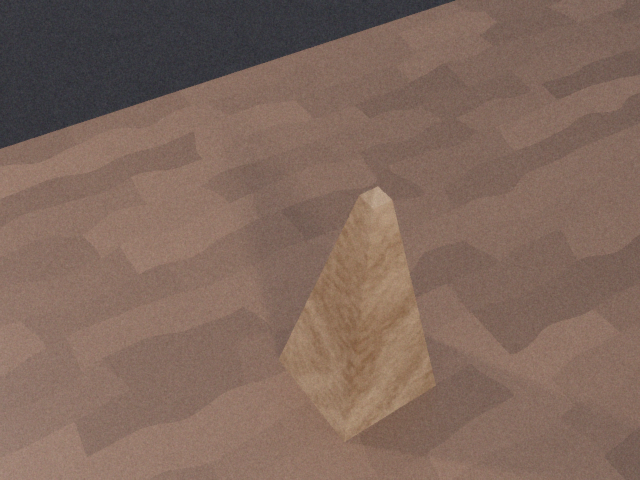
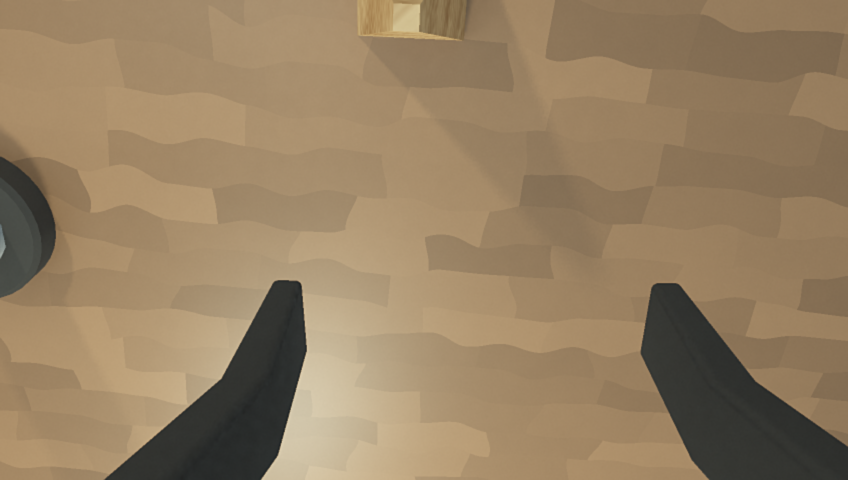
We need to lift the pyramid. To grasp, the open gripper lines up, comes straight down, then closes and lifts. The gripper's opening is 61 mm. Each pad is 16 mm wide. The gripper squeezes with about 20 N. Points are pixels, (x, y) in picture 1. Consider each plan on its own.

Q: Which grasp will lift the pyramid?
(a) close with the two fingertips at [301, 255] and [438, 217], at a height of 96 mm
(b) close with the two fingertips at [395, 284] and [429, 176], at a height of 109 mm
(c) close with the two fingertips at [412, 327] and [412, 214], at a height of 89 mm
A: (a)

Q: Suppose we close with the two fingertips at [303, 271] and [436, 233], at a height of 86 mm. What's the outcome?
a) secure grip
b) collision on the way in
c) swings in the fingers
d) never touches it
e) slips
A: a

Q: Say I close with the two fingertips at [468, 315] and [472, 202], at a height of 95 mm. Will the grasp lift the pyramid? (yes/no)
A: no

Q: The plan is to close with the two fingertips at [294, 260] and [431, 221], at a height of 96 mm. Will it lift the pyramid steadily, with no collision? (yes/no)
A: yes

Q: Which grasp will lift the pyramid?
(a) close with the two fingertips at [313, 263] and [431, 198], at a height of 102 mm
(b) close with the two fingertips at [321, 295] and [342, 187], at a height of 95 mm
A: (a)

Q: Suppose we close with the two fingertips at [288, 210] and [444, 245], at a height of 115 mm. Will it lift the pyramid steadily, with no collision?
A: No

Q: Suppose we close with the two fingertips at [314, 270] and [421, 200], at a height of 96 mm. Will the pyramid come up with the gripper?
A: Yes.

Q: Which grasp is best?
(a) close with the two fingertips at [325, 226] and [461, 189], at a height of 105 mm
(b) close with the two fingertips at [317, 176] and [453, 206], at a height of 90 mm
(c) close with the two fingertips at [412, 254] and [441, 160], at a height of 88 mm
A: (a)
